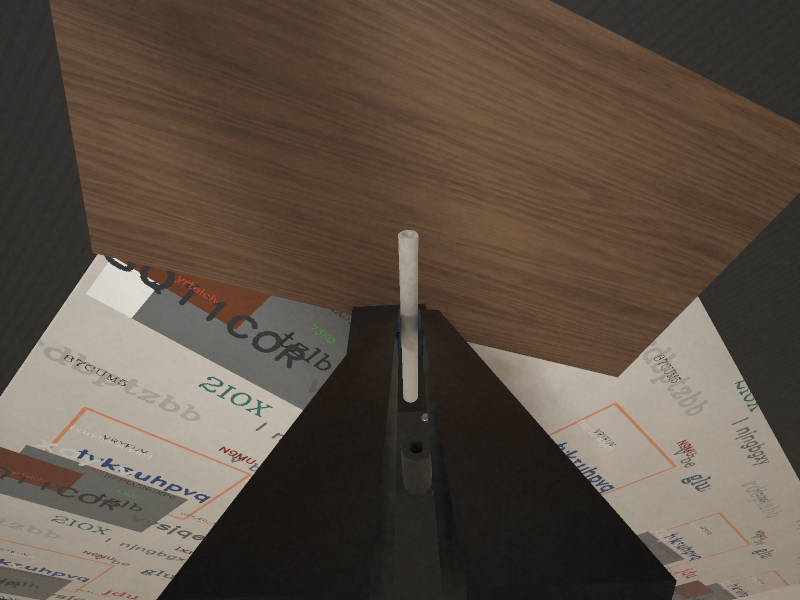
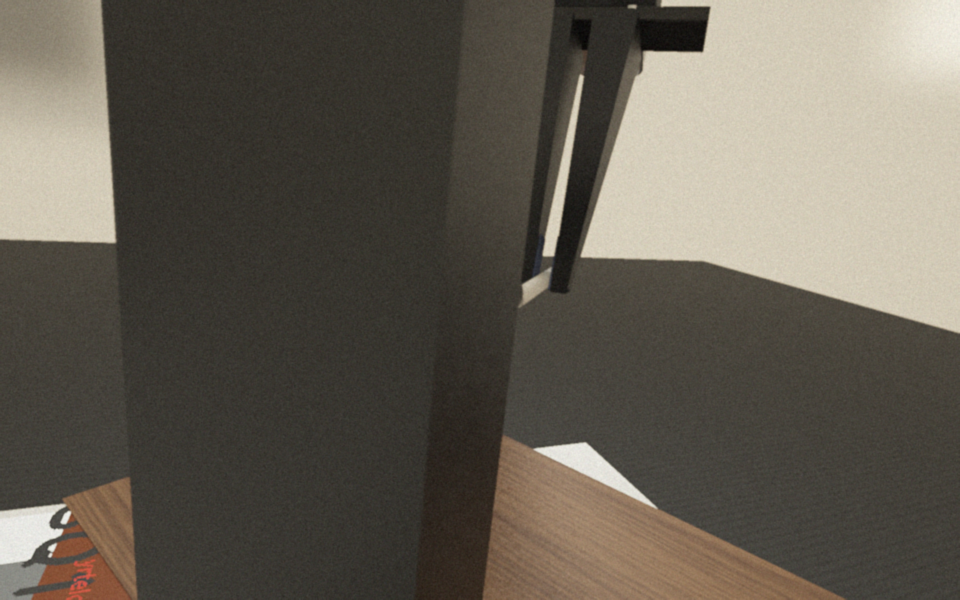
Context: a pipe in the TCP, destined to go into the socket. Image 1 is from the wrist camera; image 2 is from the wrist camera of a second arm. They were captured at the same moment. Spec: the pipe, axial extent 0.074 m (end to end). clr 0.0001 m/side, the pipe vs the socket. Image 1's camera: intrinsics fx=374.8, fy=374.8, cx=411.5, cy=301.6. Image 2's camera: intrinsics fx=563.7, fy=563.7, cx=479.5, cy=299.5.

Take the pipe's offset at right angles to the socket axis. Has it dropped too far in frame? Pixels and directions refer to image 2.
Yes
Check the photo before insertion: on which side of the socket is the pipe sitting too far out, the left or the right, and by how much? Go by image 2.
The left, 2.5 mm
